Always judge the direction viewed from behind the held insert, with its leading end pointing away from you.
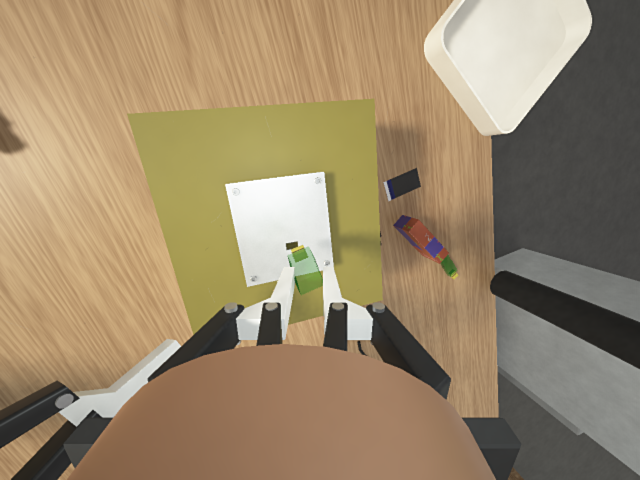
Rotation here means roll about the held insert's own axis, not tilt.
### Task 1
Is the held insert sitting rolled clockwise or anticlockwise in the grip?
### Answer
Anticlockwise
